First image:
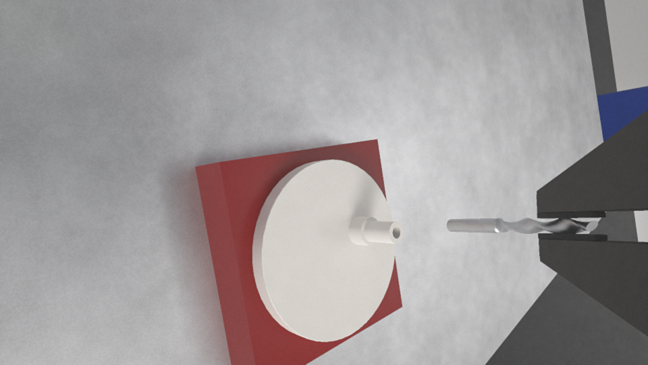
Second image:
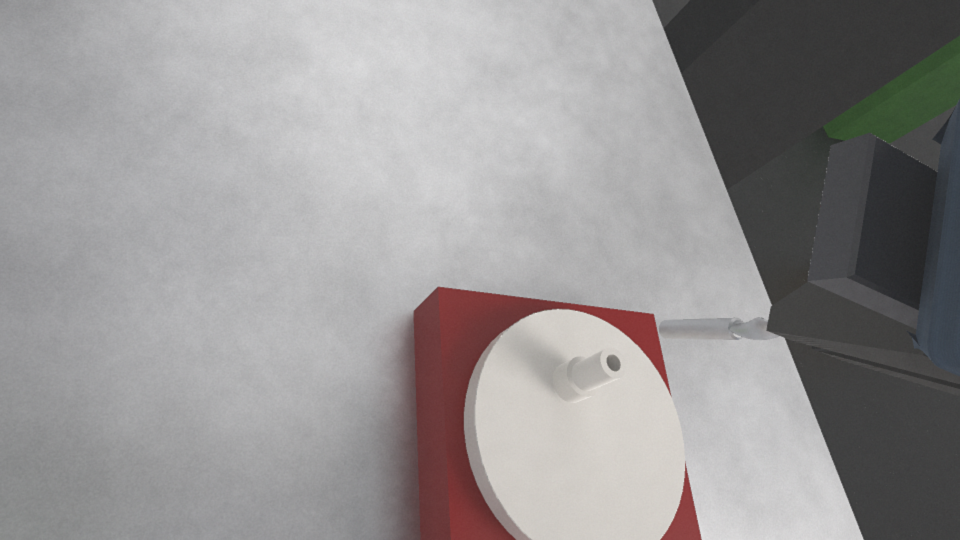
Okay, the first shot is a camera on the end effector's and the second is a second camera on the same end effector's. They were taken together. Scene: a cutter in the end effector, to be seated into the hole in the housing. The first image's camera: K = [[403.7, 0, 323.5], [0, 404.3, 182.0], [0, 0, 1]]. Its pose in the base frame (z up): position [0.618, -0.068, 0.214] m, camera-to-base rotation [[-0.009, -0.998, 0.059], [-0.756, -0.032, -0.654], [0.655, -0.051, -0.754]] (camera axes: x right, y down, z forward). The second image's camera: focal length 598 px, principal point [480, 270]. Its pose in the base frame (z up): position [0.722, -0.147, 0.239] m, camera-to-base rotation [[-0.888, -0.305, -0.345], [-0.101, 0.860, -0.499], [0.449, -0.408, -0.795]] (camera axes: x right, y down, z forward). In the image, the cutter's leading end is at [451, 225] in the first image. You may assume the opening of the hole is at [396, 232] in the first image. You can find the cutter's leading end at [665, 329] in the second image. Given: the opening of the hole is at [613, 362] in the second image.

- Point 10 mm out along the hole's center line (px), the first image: [413, 233]
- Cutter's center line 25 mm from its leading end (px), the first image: [494, 225]
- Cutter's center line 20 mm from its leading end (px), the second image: [714, 328]
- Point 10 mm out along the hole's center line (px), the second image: [633, 353]
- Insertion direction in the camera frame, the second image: [-0.45, 0.41, 0.79]
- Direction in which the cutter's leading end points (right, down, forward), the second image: [-0.35, 0.10, 0.93]
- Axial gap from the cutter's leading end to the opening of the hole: 29.7 mm
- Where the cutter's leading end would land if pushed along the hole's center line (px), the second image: [603, 358]
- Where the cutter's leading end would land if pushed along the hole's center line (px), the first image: [396, 223]
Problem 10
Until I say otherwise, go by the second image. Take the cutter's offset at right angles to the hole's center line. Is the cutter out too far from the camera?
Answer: No
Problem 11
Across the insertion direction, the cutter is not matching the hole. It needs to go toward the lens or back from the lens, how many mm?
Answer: Back from the lens, 3.4 mm.
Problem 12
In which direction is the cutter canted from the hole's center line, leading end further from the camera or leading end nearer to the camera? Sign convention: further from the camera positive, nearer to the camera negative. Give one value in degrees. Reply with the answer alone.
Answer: 13
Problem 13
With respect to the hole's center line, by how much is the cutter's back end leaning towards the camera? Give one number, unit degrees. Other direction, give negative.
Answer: 13
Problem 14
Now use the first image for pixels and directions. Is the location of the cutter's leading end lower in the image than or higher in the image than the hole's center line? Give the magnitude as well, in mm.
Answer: 4.3 mm higher
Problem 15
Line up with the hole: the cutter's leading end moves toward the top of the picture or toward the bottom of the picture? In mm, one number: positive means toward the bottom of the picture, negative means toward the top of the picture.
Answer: 4.3
